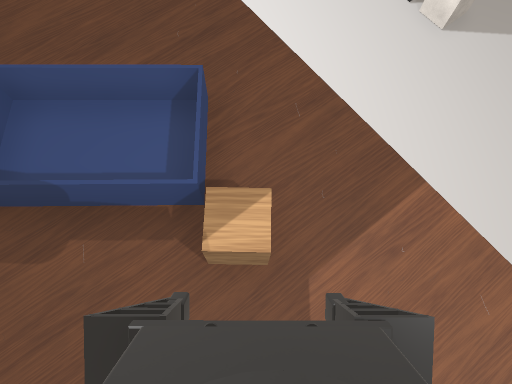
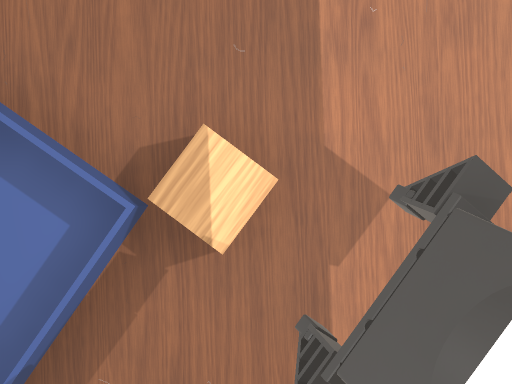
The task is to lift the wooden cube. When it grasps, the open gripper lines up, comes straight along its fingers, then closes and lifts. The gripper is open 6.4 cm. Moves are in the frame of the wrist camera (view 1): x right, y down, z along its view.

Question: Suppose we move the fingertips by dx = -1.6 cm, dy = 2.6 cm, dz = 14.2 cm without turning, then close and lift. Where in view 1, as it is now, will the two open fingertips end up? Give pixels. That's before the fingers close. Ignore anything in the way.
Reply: (201, 283) and (275, 284)

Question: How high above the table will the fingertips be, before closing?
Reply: 2.4 cm

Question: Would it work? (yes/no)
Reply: no
